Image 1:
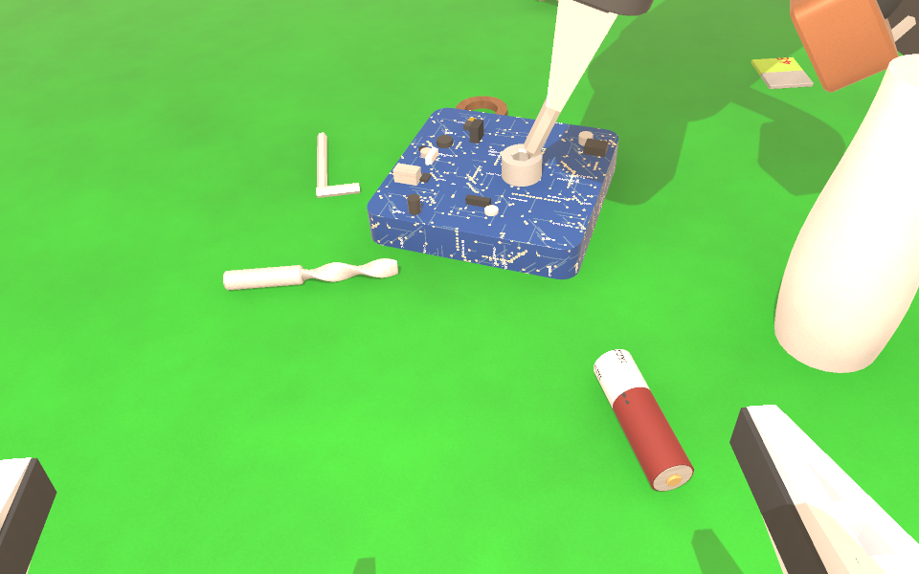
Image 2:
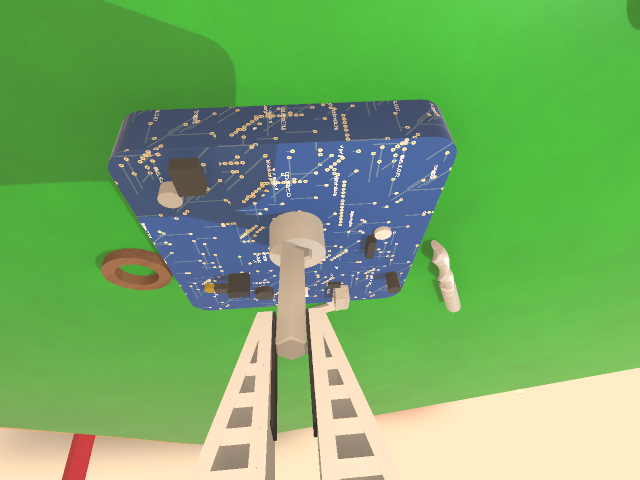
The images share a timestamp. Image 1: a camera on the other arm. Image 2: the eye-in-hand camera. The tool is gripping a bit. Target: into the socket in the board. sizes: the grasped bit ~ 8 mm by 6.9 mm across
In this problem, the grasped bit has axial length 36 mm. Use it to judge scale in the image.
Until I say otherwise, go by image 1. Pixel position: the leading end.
(531, 149)
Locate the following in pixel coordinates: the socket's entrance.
(521, 155)
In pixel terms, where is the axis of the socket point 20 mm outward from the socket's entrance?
(522, 115)
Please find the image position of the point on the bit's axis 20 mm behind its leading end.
(549, 113)
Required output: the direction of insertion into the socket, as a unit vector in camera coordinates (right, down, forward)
[0.04, 0.73, 0.68]
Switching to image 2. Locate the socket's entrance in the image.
(297, 254)
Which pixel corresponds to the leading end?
(292, 255)
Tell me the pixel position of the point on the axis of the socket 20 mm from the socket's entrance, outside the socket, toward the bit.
(301, 312)
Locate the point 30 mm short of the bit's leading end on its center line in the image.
(291, 328)
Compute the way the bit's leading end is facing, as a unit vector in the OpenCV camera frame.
[-0.05, -0.55, 0.84]
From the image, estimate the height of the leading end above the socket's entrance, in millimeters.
3 mm
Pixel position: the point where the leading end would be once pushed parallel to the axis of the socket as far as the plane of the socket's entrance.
(292, 248)
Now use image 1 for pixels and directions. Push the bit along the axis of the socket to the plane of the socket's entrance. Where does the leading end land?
(531, 154)
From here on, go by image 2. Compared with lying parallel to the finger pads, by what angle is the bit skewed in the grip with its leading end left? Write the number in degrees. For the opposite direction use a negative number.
-2
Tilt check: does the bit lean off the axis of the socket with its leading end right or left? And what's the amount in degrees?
right, 2 degrees
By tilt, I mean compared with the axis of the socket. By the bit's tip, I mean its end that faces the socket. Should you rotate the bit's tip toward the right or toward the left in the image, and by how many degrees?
Toward the left, 2°
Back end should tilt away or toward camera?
away
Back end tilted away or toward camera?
toward
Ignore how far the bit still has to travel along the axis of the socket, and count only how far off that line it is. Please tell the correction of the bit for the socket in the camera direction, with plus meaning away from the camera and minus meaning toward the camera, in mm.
+4 mm
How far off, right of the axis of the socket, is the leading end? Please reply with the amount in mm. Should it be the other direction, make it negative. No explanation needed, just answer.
-2
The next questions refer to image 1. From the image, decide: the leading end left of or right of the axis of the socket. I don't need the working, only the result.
right
